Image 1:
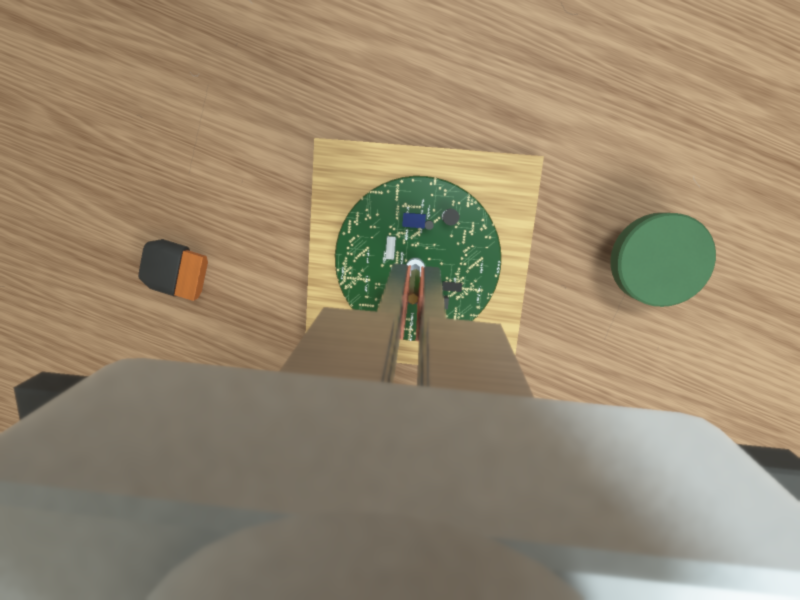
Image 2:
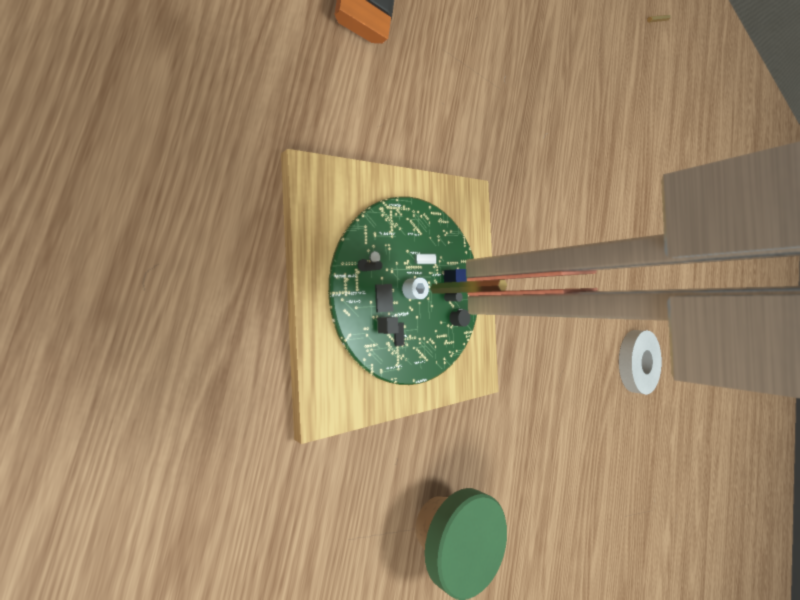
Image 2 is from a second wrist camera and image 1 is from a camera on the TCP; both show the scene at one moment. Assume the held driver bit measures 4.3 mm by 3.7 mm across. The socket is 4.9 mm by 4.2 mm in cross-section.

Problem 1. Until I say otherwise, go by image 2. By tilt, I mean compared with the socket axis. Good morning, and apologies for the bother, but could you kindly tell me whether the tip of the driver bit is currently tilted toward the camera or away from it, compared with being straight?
Away
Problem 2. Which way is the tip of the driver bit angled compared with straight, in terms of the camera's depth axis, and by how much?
Away from the camera, 5.2°
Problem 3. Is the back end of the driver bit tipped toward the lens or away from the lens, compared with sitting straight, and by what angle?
Toward the lens, 5.2°
